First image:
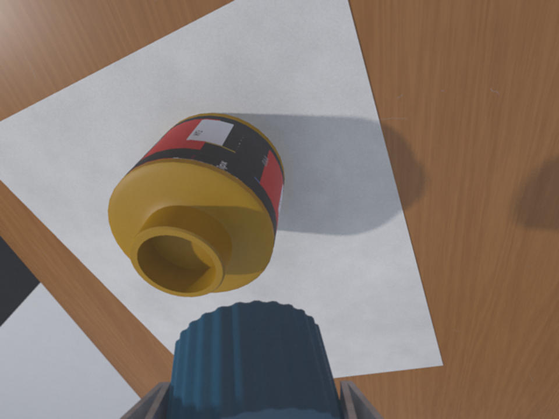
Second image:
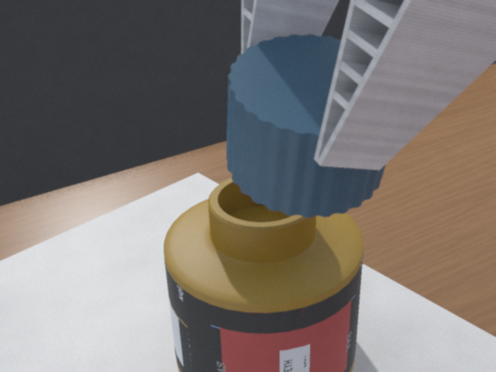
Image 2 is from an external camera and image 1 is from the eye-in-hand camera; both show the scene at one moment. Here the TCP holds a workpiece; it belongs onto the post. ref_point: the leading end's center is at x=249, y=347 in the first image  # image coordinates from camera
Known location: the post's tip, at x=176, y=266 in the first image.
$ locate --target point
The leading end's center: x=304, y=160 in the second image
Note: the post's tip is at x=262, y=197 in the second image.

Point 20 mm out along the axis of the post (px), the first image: x=154, y=311
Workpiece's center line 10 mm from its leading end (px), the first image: x=252, y=383
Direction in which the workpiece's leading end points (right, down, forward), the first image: [-0.15, -0.58, 0.80]
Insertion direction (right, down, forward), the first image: [0.10, -0.58, 0.81]
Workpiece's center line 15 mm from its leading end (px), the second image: x=310, y=115
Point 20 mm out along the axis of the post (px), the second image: x=261, y=142
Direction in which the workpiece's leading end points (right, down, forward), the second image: [-0.04, 0.72, 0.69]
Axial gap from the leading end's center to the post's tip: 29.7 mm
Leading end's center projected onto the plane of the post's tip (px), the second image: x=302, y=251
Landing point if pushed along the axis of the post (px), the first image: x=264, y=271
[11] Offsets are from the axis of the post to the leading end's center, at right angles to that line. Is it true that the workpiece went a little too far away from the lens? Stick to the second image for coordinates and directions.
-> No
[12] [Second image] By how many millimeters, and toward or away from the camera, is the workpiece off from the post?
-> 29.8 mm toward the camera.
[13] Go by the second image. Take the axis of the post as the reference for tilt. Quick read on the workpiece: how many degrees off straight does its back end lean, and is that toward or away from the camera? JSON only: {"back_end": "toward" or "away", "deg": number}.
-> {"back_end": "toward", "deg": 13.3}
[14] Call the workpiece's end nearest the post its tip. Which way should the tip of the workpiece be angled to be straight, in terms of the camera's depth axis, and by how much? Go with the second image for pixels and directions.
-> Toward the camera, 13.3°
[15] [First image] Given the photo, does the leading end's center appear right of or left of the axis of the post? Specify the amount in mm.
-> 30.4 mm right
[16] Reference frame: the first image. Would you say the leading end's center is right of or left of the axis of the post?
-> Right
